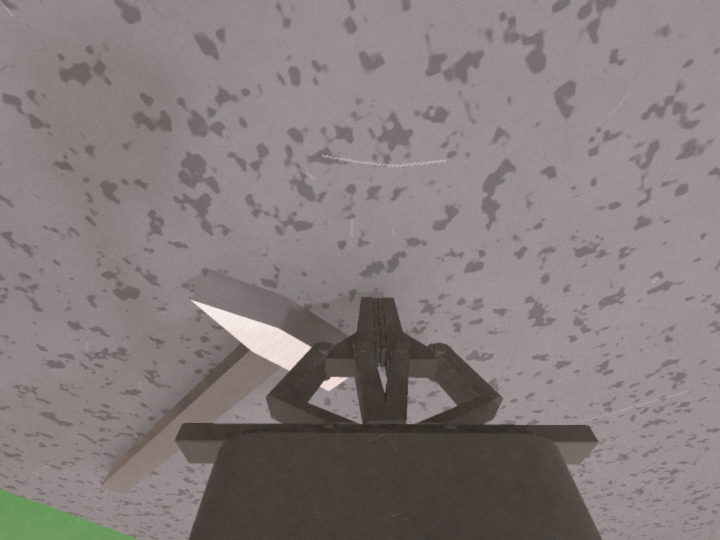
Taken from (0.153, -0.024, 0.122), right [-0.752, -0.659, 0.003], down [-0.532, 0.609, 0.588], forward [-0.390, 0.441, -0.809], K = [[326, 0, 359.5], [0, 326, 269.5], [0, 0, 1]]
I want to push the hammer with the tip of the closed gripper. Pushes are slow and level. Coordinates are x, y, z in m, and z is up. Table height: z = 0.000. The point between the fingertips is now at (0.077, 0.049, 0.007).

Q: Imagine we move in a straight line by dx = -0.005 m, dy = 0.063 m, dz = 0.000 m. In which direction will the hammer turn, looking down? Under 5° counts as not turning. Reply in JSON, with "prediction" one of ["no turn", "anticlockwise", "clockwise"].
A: {"prediction": "clockwise"}

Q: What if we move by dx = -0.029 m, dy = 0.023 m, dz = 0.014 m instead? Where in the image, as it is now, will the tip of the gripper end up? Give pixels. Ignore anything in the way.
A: (389, 378)

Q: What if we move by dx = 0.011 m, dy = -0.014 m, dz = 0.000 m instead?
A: (381, 276)
